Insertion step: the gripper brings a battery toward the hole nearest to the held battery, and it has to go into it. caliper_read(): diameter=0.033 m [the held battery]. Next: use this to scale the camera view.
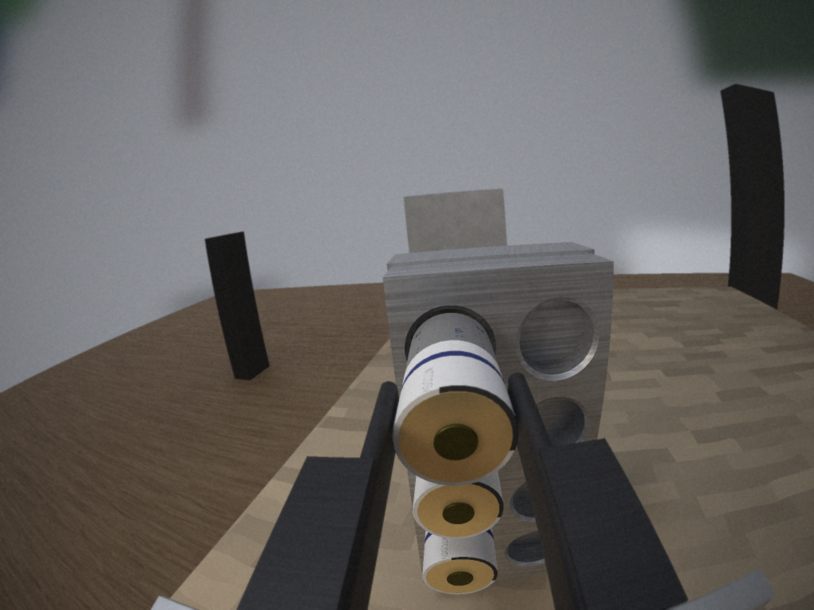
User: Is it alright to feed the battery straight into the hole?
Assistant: Yes. It's lined up and straight, so push it straight in.

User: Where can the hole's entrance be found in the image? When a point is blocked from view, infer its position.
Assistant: (450, 349)

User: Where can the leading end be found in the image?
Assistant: (450, 351)

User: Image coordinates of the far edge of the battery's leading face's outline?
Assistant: (452, 386)

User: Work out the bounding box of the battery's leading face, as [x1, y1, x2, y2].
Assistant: [410, 312, 490, 386]

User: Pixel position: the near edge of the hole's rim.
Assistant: (447, 310)

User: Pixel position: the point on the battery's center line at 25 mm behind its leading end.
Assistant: (452, 379)

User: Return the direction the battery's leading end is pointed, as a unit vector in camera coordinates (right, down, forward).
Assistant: [0.09, -0.27, 0.96]

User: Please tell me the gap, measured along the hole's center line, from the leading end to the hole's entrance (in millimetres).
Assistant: 1 mm

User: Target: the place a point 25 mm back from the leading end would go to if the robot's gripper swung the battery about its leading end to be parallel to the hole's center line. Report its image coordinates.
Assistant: (452, 379)

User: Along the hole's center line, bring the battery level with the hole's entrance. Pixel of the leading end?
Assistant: (450, 350)
